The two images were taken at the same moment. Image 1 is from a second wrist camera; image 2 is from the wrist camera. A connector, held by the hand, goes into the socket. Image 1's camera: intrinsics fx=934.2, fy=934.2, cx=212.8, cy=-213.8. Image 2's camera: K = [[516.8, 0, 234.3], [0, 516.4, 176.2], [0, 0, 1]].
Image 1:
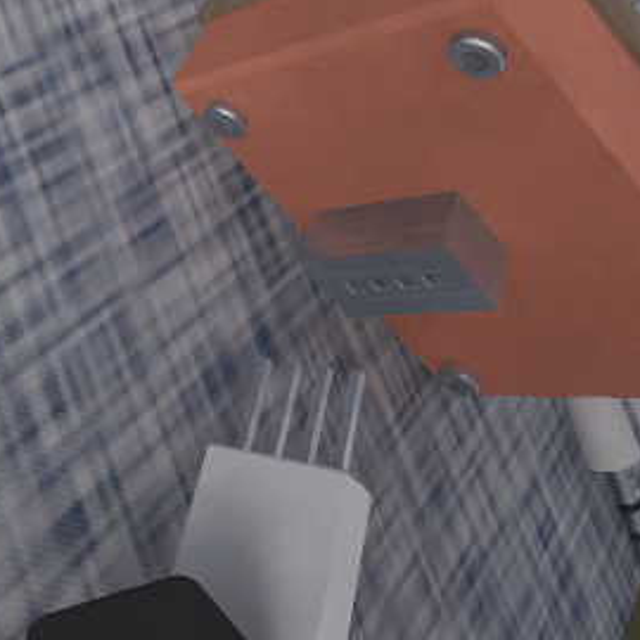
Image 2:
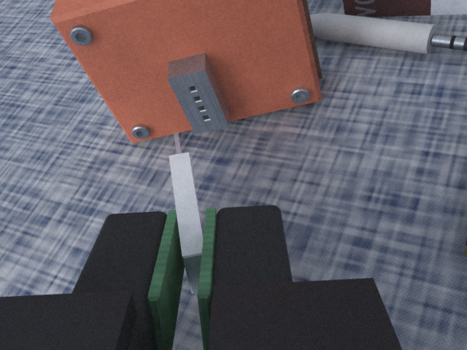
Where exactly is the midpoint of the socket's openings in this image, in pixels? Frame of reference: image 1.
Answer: (392, 284)
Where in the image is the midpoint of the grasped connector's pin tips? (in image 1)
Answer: (310, 365)
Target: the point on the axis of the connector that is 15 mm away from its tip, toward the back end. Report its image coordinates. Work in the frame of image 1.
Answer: (267, 552)
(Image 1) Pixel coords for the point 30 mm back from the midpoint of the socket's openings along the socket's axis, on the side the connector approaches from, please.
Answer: (298, 615)
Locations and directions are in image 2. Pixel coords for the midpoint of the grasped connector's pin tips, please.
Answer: (179, 148)
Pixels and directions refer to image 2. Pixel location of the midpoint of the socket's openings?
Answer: (199, 104)
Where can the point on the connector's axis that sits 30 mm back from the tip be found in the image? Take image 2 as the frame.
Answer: (194, 251)
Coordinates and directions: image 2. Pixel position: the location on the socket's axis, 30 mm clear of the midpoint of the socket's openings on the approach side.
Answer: (197, 197)
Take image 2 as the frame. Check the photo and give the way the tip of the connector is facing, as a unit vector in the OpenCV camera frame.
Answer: [-0.18, -0.75, 0.64]
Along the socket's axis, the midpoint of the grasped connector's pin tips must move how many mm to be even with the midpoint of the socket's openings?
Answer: 12.6 mm
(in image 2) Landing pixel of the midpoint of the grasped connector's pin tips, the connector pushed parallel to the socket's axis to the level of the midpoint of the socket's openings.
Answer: (181, 113)
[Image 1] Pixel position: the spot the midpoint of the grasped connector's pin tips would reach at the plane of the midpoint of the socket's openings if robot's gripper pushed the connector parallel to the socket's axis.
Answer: (348, 250)
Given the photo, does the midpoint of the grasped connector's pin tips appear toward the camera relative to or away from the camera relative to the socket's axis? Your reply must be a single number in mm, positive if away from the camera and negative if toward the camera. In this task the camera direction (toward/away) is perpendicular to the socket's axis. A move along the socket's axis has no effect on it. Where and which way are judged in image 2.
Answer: 3.6
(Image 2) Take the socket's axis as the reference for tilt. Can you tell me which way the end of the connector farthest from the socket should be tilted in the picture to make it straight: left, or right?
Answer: Left
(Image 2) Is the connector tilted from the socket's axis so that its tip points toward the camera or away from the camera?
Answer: Away
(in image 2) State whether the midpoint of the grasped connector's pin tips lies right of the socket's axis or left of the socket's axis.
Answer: Left
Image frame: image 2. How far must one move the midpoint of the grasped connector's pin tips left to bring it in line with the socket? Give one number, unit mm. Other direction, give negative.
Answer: -4.7
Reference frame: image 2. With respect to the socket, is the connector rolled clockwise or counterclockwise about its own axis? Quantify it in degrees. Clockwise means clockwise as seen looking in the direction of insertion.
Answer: Clockwise, 13°
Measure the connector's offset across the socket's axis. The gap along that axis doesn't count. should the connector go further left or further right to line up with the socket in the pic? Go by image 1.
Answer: further right
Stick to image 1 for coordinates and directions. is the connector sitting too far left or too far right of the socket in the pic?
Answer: too far left
